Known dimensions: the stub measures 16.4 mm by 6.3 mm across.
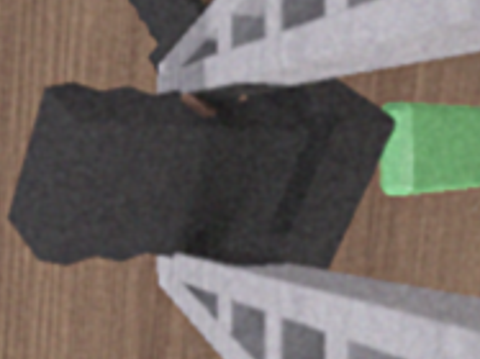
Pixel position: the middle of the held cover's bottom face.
[321, 174]
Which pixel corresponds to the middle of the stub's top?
[392, 148]
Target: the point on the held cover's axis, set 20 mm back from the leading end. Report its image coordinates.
[219, 174]
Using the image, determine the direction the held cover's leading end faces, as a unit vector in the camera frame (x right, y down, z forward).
[0.78, 0.00, 0.62]
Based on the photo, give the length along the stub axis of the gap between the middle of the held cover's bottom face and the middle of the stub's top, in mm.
29.8 mm
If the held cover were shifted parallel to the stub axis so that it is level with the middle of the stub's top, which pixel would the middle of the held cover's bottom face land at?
[414, 168]
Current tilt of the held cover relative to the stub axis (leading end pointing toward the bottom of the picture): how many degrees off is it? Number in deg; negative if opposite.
2
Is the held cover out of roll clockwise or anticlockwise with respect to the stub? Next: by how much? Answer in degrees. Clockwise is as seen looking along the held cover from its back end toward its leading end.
Clockwise, 31 degrees
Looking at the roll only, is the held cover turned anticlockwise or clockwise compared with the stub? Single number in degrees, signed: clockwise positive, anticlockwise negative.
31
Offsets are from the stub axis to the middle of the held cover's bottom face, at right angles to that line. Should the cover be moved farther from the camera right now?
Yes
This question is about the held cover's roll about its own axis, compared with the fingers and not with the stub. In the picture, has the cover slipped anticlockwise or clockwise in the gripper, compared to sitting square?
clockwise
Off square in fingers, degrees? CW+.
+31°
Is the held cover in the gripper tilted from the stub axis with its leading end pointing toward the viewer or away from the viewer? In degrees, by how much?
Toward, 11 degrees
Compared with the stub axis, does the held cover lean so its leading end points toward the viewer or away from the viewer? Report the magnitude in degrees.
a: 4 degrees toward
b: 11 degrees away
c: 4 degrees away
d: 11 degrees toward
d
